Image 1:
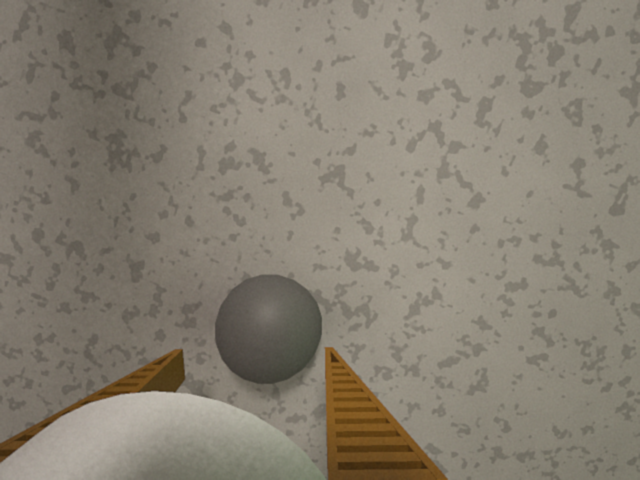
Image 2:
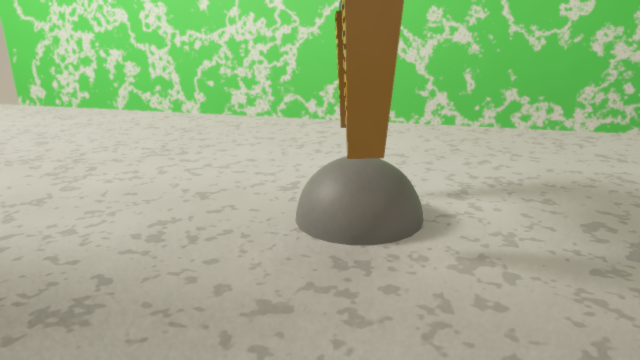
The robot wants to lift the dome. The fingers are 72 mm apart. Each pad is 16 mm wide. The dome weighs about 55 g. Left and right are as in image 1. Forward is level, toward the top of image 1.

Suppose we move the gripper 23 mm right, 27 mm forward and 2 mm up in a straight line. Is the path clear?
Yes
